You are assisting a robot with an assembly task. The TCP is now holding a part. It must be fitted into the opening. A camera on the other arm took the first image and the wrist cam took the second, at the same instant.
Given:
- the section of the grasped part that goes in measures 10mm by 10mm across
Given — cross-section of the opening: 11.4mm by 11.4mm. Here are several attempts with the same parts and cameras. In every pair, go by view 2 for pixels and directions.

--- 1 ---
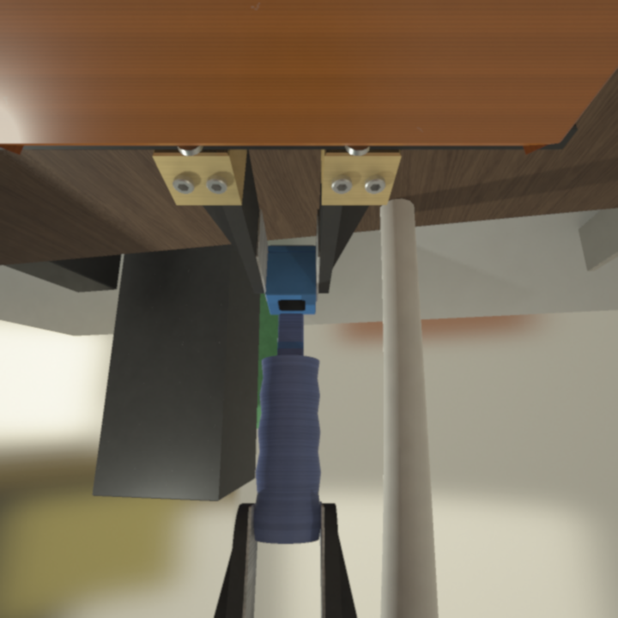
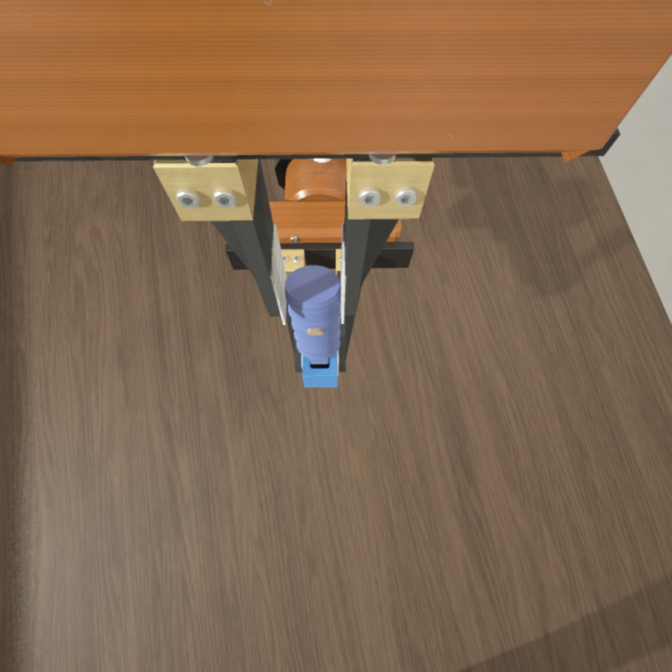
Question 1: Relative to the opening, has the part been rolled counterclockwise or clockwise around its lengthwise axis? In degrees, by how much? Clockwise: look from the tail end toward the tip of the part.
0 degrees
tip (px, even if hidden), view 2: (319, 355)
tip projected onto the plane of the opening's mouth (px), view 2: (319, 359)
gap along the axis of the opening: 0.0056 m

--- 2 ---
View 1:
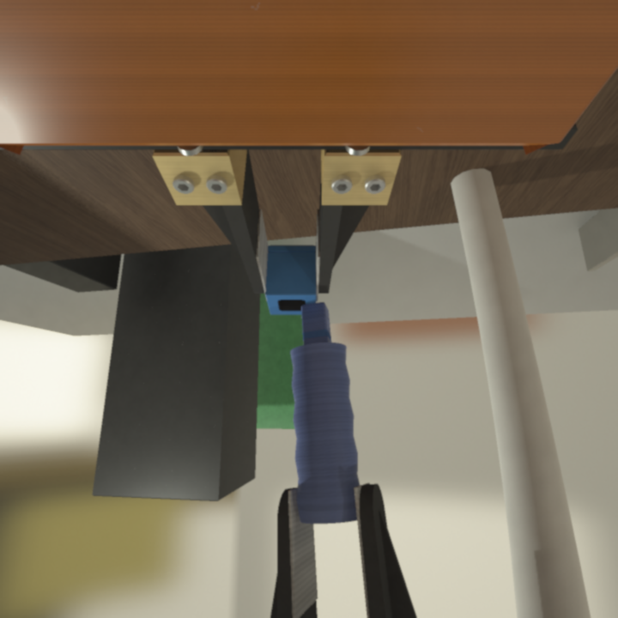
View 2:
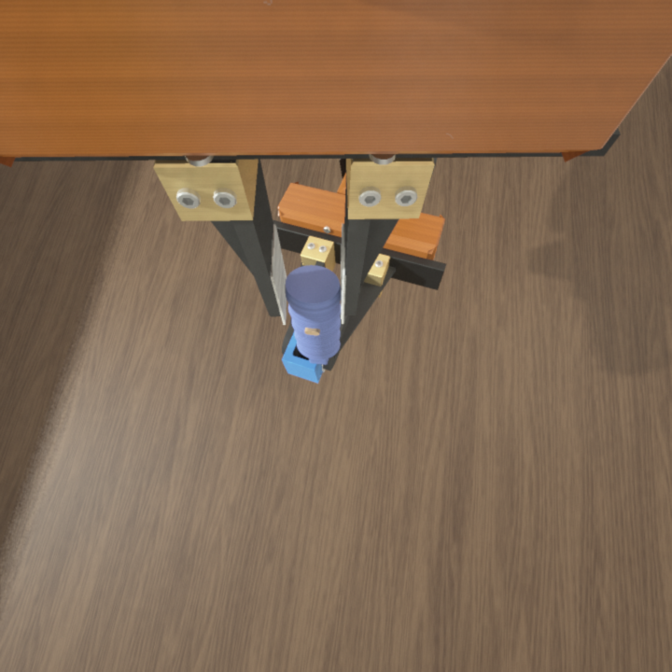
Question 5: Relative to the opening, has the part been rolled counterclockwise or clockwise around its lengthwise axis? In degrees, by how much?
14 degrees counterclockwise
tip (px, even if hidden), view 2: (319, 355)
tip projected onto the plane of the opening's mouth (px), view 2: (319, 356)
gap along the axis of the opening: 0.0005 m

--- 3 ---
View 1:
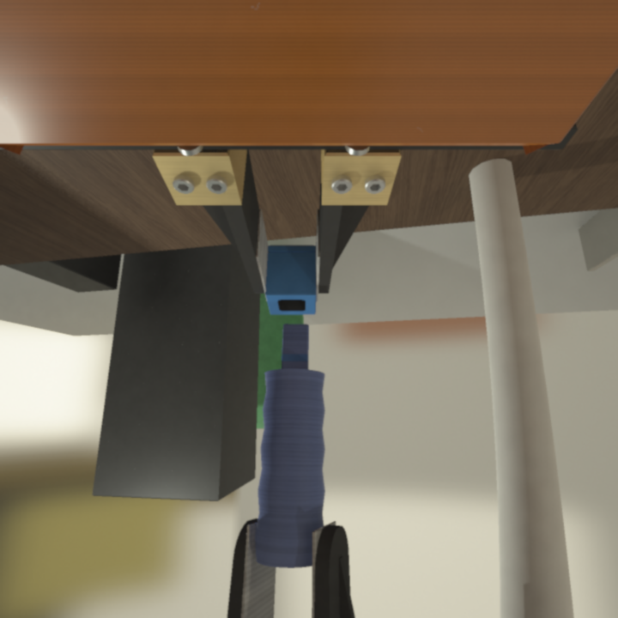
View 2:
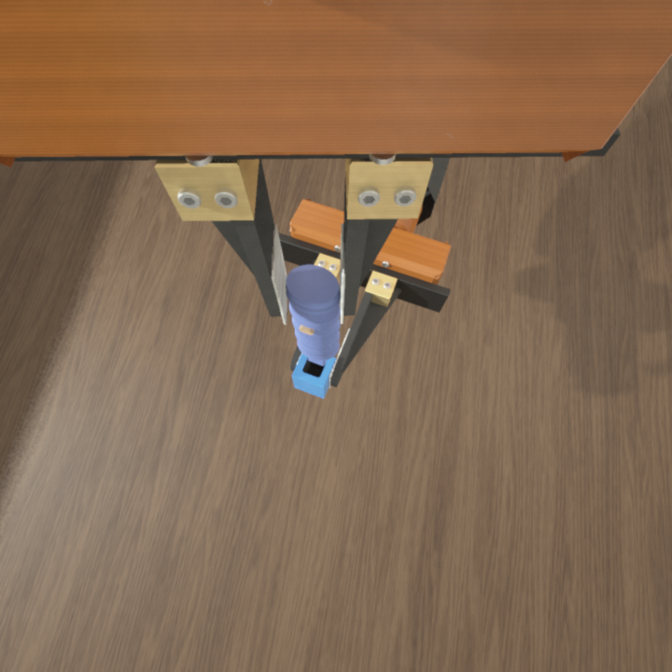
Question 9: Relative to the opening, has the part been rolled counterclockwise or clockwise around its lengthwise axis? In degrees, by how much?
1 degree clockwise
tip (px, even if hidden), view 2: (319, 355)
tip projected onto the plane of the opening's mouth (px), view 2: (319, 363)
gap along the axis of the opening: 0.0112 m

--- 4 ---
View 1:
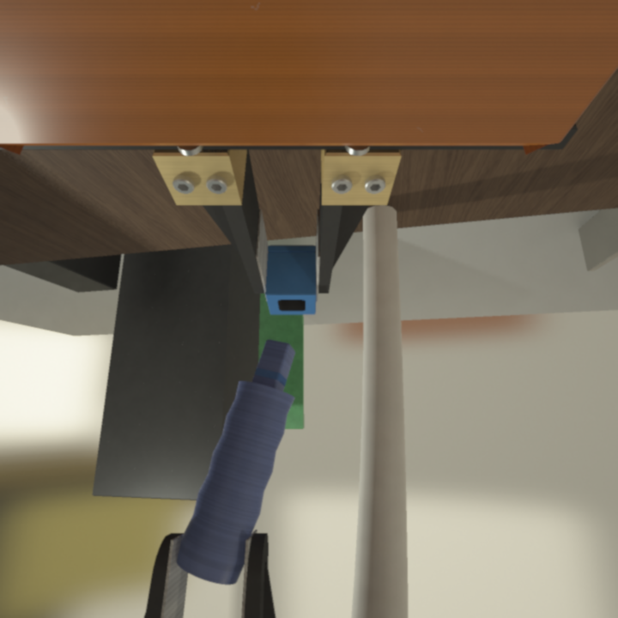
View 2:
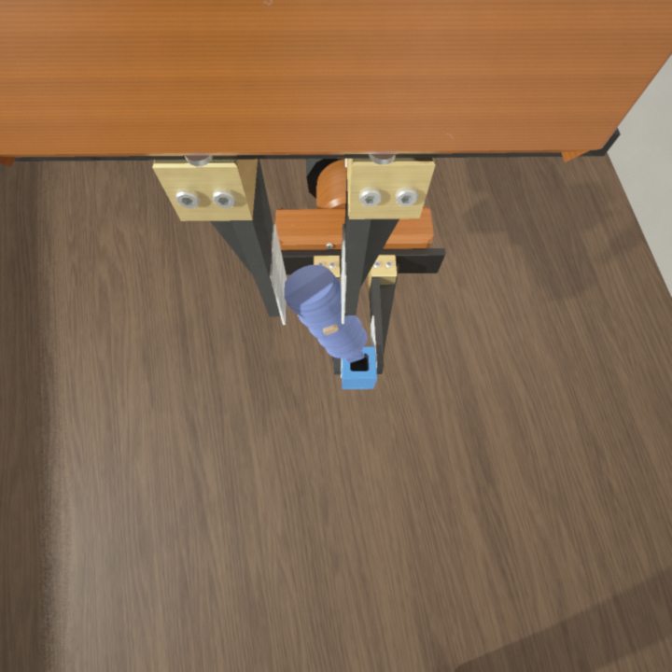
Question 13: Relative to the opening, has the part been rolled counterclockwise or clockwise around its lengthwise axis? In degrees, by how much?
13 degrees counterclockwise
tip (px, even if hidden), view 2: (354, 352)
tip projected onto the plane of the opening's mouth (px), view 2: (352, 363)
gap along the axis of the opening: 0.0173 m
